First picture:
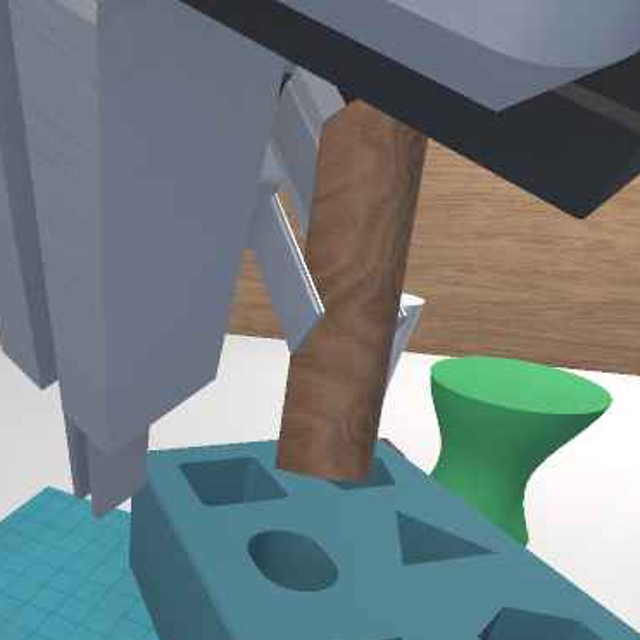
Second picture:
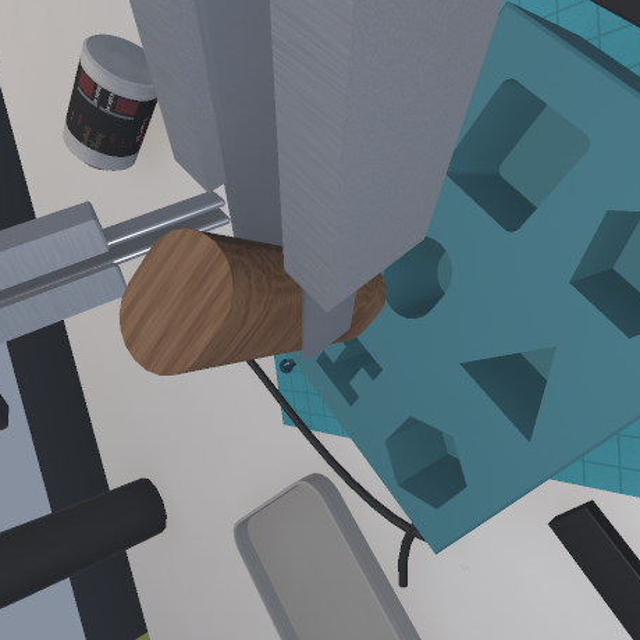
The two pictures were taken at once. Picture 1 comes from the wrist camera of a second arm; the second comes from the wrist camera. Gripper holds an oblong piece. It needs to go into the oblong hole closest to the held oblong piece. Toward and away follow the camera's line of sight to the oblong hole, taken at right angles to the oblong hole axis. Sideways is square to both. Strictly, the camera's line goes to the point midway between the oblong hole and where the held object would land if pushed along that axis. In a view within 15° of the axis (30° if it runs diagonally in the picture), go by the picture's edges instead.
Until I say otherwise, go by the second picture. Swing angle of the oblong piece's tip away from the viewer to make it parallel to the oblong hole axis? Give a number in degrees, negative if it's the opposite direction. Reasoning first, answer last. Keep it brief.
If it were straight, the oblong piece would be seen about 42° from end-on
It's seen about 21° from end-on
Its tail end leans 42 - 21 = 21° toward the viewer, so its tip points away from the viewer
Final answer: -21

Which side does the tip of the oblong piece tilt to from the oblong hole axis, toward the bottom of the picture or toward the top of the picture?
down

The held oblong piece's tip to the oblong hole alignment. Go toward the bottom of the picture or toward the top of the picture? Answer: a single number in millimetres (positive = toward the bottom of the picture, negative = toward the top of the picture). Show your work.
Tip at (348,301), oblong hole at (415,278)
Gap along the axis ≈ 38.4 mm
Pushed straight in, it lands at (407,287)
Its miss has a component of 7.5 px toward the bottom of the picture
Scale that way ≈ 2.38 px/mm
Offset = 7.5 / 2.38 = 3.2 mm
Final answer: -3.2

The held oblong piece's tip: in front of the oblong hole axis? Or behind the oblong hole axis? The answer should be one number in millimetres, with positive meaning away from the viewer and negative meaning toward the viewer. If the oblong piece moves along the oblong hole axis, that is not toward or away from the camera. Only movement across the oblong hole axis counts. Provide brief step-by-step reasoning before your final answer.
The second picture: tip at (348,301), oblong hole at (415,278)
The first picture: tip at (320,473), oblong hole at (291,558)
Let g be the gap along the axis, d the offset away from the second picture's camera, and s the offset downward in the second picture
s ≈ 3.1 mm
In the second picture it looks 25.5 mm out along the axis: 0.57 g + 0.82 d - 0.01 s = 25.5
In the first picture it looks 28.8 mm out along the axis: 0.82 g - 0.57 d - 0.02 s = 28.8
Solving: g = 38.3 mm, d = 4.5 mm
Final answer: 4.5

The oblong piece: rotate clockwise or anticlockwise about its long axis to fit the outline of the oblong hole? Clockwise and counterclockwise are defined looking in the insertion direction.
clockwise

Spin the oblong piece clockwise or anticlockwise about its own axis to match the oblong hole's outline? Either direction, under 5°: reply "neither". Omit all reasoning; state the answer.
neither
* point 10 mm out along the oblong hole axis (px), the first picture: (296,536)
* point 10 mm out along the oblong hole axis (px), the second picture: (401,281)
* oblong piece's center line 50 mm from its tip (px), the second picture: (288,302)
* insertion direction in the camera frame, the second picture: [0.72, -0.19, 0.66]
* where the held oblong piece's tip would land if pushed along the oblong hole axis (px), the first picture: (298,568)
